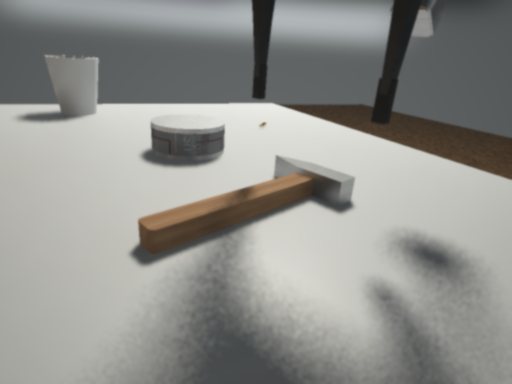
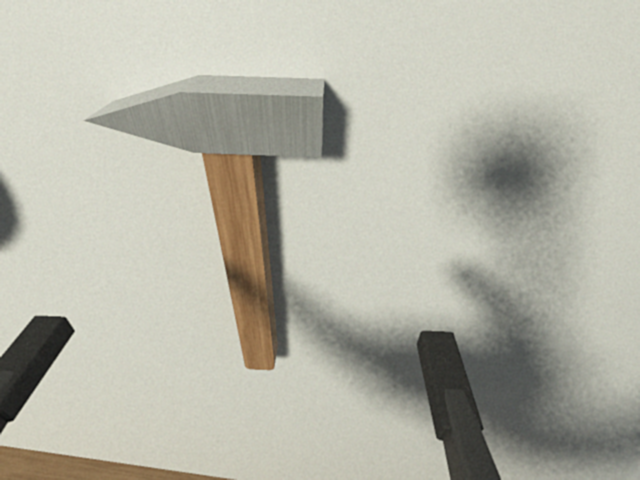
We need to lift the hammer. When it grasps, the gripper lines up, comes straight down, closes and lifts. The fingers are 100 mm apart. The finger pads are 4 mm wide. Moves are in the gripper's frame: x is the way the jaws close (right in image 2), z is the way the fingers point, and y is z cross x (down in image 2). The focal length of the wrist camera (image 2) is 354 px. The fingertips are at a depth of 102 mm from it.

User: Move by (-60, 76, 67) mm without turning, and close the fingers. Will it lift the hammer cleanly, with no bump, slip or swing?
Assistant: No.
